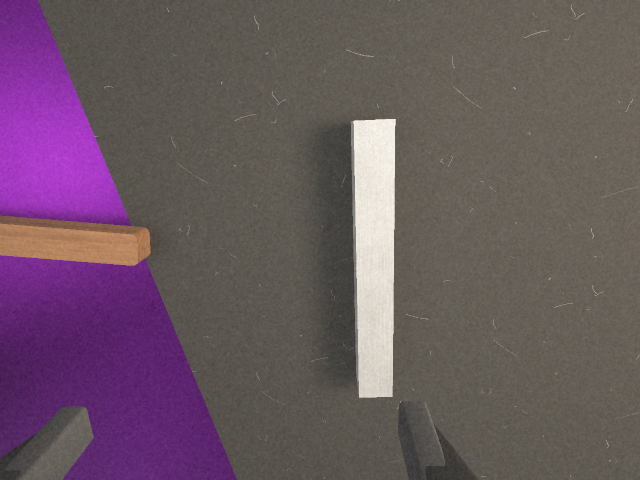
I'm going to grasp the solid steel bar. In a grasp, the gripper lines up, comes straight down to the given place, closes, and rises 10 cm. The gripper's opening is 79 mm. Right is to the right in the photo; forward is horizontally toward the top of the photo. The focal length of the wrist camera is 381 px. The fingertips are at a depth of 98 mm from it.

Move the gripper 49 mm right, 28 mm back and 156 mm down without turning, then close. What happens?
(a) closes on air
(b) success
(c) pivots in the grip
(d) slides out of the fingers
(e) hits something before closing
b
